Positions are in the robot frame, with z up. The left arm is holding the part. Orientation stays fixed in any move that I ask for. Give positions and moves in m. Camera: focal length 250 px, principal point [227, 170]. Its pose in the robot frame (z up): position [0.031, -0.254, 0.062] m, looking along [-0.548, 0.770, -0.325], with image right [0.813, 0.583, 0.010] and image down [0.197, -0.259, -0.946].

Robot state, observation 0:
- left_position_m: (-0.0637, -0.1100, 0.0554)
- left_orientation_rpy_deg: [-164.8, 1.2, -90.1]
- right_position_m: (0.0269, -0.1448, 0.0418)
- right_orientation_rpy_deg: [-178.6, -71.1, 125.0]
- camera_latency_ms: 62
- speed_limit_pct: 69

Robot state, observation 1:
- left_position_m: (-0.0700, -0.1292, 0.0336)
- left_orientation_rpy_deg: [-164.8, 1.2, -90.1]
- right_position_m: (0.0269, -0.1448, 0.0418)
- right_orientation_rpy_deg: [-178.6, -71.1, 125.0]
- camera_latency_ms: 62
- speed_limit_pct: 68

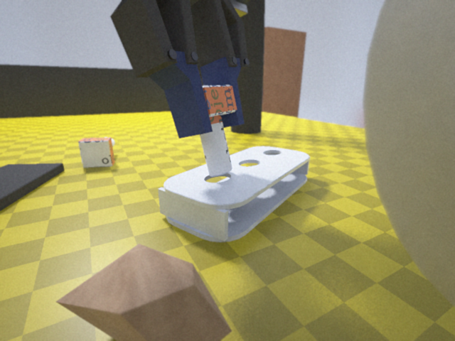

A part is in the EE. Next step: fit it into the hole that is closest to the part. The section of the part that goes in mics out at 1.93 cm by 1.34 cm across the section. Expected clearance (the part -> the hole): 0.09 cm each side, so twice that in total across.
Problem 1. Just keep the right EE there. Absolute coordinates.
(0.0269, -0.1448, 0.0418)
